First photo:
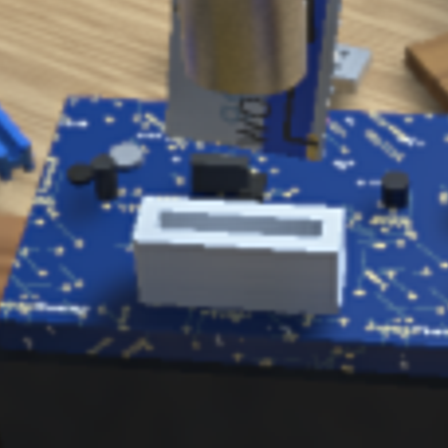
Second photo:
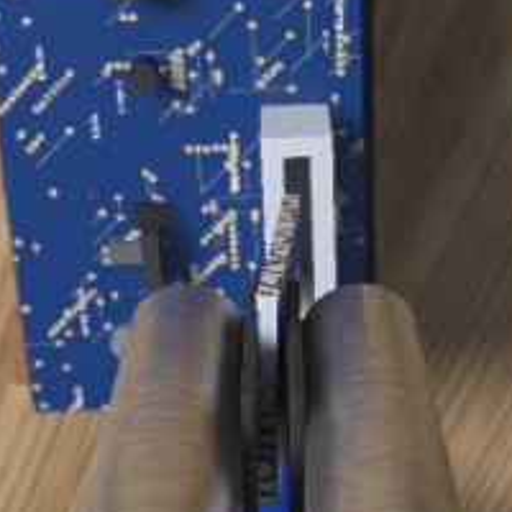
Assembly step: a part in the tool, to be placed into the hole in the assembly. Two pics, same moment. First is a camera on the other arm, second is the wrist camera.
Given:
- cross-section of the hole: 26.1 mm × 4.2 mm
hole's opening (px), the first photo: (239, 224)
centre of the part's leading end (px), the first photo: (244, 145)
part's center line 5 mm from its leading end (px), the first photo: (246, 118)
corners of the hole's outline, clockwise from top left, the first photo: (158, 210), (323, 219), (320, 238), (154, 228)
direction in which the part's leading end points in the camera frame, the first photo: [-0.11, 0.74, 0.66]
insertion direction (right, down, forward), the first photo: [0.01, 0.69, 0.72]
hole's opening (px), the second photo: (299, 238)
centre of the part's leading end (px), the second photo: (291, 280)
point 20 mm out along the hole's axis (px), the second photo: (303, 308)
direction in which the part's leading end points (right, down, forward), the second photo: [0.09, -0.21, 0.97]
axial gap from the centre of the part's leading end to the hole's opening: 15 mm
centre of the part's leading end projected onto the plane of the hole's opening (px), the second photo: (289, 230)
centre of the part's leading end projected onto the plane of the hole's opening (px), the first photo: (248, 218)
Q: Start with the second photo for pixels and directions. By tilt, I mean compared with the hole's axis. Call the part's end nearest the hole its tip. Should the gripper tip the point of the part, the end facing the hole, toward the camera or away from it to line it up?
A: Toward the camera
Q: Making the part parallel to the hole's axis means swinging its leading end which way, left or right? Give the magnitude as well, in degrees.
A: 5° left
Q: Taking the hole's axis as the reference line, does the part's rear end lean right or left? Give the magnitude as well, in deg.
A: 5° left
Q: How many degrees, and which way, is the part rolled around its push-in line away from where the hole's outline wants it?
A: 2° clockwise.
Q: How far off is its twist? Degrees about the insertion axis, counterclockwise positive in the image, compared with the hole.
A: -2
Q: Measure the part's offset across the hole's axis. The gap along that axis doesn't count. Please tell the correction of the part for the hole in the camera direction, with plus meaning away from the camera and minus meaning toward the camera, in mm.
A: +1 mm
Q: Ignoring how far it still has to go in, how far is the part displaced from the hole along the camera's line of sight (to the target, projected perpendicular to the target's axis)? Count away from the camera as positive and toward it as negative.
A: -1 mm
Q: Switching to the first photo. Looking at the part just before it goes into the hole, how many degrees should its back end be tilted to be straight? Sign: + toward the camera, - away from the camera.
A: +4°
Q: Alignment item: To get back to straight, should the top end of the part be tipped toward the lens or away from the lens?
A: The top end should be tipped 4° toward the lens.
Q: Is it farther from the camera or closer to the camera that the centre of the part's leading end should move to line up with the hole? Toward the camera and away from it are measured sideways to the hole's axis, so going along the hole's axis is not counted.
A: closer
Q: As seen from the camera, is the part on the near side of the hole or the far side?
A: far
